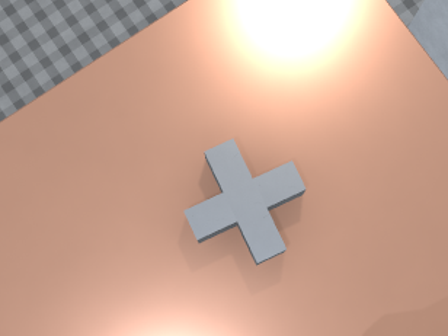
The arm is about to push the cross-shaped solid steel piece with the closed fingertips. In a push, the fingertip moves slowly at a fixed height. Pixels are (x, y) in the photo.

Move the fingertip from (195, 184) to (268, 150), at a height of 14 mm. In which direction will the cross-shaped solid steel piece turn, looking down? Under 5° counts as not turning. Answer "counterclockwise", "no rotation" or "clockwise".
clockwise
